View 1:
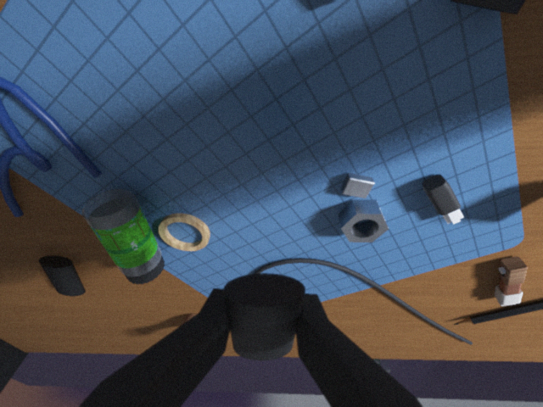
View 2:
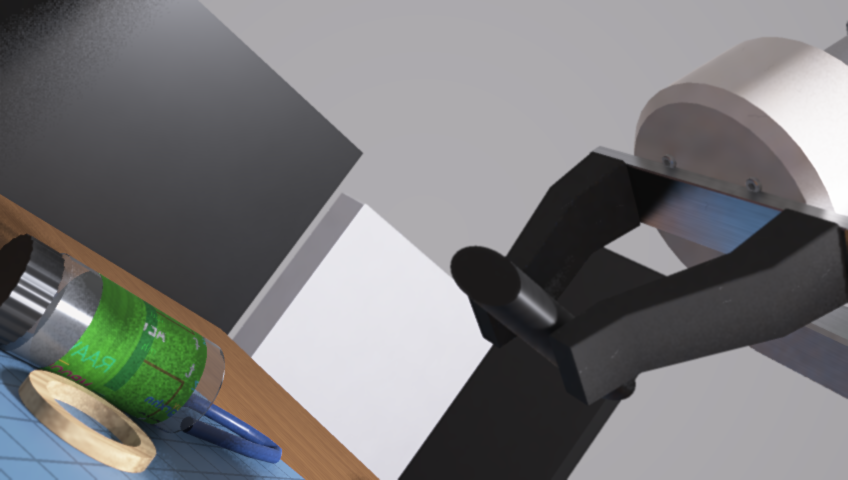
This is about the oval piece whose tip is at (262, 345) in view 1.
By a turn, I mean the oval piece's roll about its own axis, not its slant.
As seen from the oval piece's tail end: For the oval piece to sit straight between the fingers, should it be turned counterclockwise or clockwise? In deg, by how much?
clockwise, 3 degrees
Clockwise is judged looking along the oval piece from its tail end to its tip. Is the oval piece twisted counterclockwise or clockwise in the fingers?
counterclockwise
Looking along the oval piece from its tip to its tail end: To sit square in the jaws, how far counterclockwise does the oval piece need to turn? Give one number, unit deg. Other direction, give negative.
3
